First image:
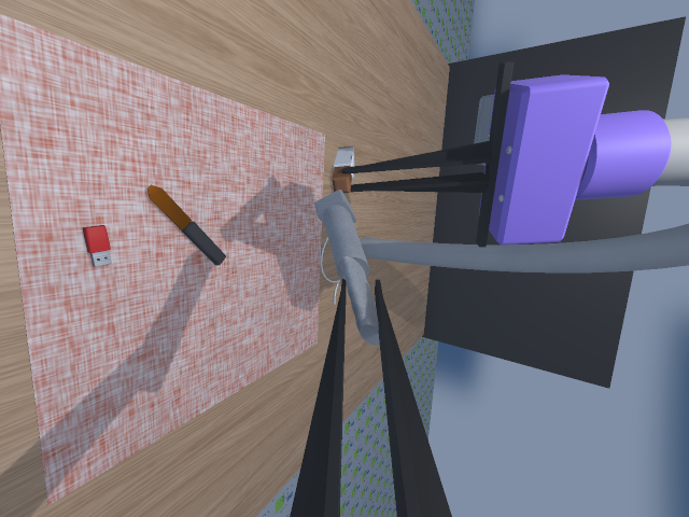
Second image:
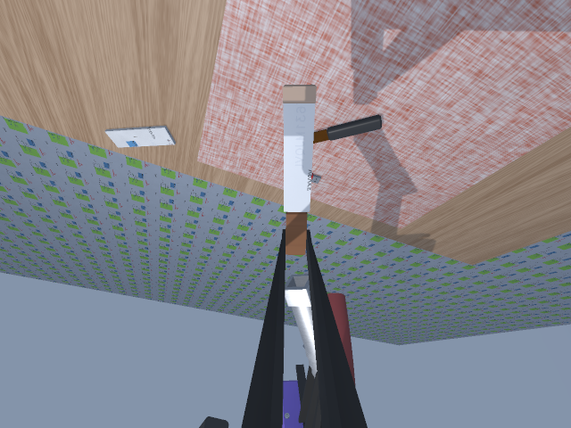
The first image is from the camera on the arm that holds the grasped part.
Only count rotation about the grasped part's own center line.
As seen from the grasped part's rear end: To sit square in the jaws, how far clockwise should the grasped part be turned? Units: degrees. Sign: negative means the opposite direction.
24
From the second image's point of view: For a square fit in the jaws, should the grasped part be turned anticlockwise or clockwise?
anticlockwise
